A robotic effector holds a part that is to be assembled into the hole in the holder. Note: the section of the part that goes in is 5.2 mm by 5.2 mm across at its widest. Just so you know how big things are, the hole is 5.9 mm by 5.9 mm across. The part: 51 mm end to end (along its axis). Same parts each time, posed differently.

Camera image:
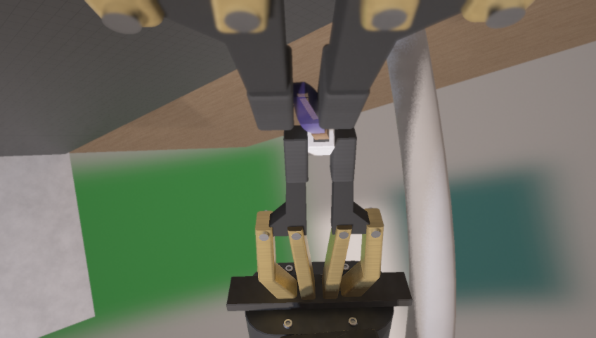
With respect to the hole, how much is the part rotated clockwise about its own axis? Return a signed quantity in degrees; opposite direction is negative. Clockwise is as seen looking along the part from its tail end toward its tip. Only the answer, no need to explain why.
0
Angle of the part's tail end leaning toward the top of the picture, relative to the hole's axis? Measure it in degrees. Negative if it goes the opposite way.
1
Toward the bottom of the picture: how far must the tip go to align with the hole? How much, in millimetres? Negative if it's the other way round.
0.2
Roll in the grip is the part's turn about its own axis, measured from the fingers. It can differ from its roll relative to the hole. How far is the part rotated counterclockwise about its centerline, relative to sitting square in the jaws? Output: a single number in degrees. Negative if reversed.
0
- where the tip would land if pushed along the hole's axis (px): (321, 133)
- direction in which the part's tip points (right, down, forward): [0.15, 0.09, 0.98]

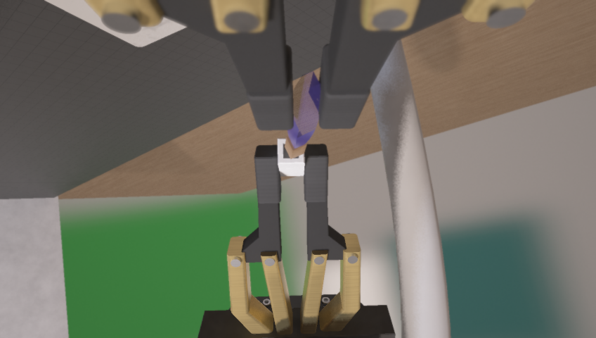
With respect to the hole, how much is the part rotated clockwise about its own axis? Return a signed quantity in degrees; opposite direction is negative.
-24
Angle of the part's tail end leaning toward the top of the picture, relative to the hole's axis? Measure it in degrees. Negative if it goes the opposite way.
4
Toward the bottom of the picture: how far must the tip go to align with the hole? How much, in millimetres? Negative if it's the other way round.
-0.6
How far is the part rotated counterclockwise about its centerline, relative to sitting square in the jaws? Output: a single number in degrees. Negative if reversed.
24
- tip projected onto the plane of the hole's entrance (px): (294, 152)
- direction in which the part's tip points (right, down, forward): [-0.10, 0.27, 0.96]

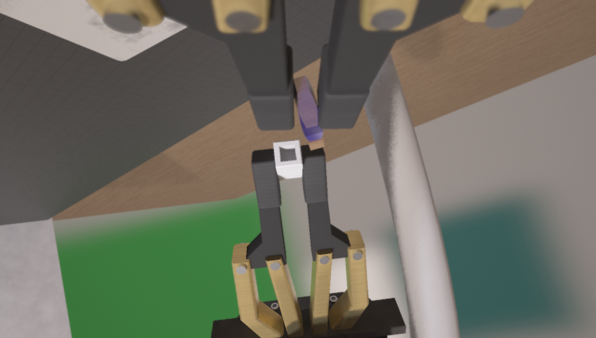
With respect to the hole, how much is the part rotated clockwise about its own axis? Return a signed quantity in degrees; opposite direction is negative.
-8
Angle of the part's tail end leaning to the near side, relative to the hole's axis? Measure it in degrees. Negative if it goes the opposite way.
1
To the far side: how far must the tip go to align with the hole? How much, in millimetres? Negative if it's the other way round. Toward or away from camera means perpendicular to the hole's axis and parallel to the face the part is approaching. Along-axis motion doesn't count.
-4.1
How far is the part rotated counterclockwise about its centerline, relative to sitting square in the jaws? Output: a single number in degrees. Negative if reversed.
13
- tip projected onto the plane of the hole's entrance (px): (315, 143)
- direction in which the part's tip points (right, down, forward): [0.10, 0.19, 0.98]

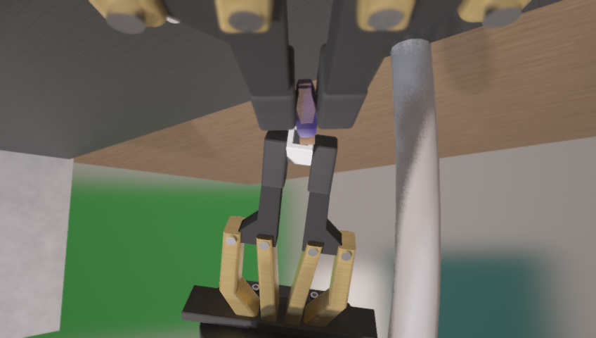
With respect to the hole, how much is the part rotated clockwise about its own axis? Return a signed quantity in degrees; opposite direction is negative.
-9
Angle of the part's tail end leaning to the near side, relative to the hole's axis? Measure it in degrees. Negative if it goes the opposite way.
4
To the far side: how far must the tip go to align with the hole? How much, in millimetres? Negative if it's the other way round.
0.7
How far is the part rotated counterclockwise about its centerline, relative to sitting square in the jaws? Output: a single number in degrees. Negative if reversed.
0
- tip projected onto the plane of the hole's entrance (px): (307, 139)
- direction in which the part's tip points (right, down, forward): [0.02, 0.15, 0.99]

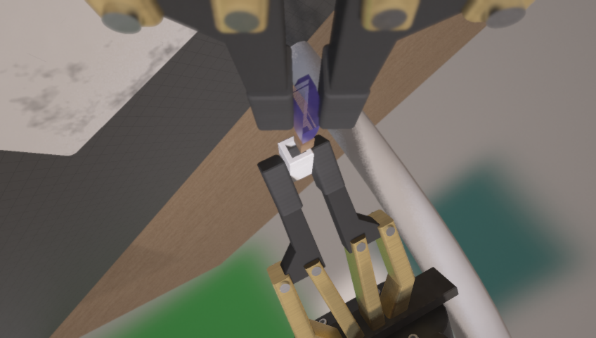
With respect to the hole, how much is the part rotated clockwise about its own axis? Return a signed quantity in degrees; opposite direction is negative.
-2
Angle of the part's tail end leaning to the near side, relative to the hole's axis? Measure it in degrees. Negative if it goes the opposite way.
6
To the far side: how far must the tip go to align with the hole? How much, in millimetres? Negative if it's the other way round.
-1.4
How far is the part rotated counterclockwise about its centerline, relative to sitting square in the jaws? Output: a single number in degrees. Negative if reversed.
27
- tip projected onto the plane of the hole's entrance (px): (303, 144)
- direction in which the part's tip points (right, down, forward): [-0.02, 0.21, 0.98]

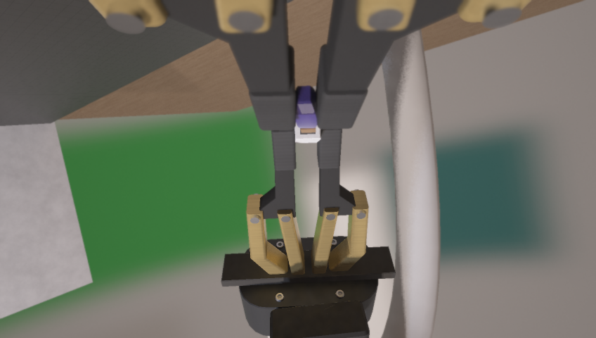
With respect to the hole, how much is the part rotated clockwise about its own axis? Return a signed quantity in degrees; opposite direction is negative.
1
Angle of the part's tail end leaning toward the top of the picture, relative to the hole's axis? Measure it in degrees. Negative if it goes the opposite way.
2
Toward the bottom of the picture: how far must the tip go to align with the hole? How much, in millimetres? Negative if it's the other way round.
-0.3
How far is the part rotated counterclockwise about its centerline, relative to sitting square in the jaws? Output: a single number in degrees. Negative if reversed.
0
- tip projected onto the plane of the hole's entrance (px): (307, 127)
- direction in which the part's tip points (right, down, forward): [0.03, 0.02, 1.00]

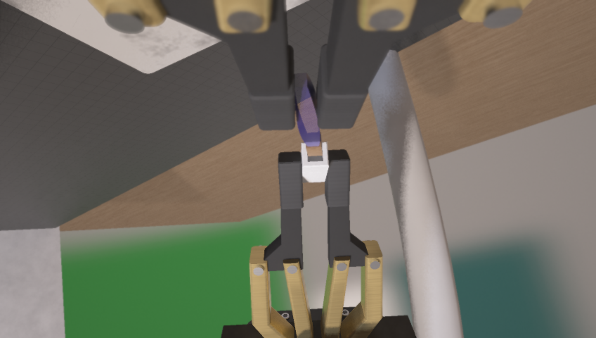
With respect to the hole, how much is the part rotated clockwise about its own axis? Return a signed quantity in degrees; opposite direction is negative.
1
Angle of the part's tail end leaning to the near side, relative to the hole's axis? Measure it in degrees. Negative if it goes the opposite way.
2
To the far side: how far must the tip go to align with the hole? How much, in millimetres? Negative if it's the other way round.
0.1
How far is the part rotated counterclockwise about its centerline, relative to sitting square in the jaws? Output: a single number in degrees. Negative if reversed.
0
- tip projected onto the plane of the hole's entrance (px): (314, 154)
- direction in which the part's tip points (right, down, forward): [0.09, 0.26, 0.96]
